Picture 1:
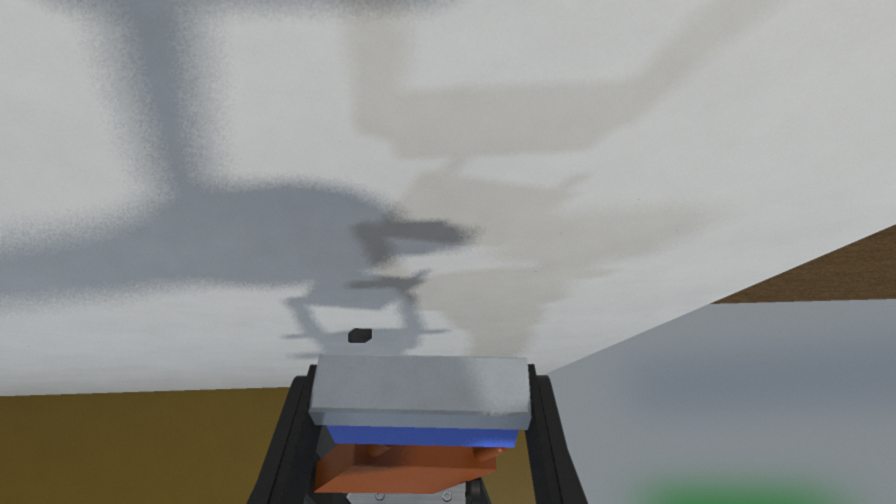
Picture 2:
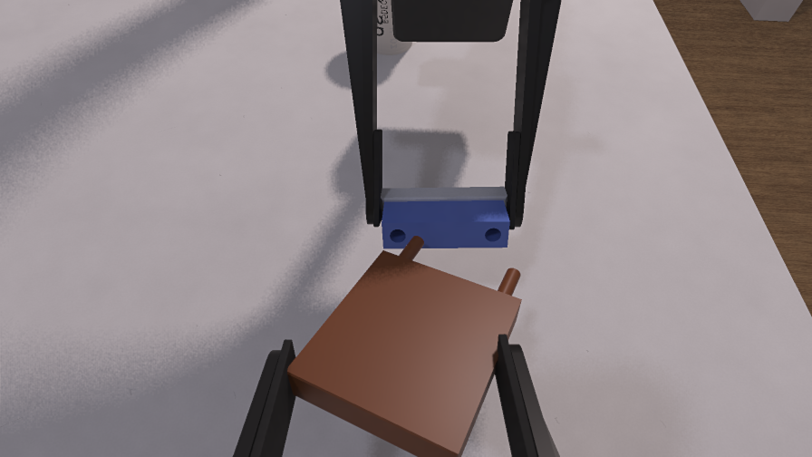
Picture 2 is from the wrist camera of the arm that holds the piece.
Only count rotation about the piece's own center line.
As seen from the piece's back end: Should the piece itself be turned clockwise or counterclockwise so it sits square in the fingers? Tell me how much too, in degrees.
Counterclockwise, 4.0°
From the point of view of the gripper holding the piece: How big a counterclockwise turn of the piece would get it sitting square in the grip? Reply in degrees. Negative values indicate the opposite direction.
4.0
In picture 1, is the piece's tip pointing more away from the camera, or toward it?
Toward
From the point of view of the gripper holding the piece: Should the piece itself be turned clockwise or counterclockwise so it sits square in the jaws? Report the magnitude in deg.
Counterclockwise, 4.0°
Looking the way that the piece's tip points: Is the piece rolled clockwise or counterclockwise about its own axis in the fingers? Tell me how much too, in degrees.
Clockwise, 4.0°
